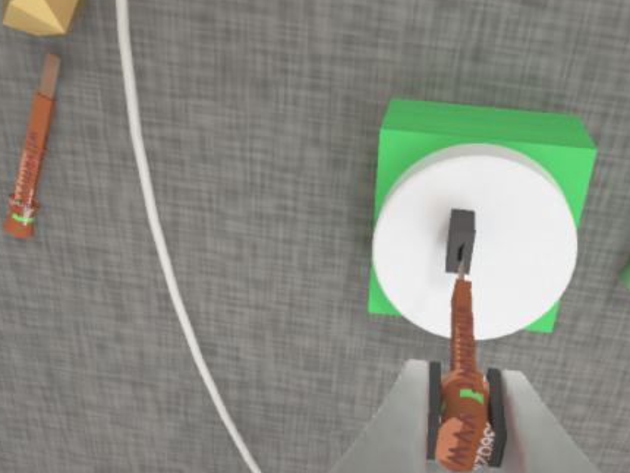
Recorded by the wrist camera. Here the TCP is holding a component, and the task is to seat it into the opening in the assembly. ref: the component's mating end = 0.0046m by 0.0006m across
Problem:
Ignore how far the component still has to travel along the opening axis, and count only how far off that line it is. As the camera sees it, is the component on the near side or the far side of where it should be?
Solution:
the near side
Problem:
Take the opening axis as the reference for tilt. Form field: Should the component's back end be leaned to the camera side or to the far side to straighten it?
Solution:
The back end should be leaned 4° to the far side.
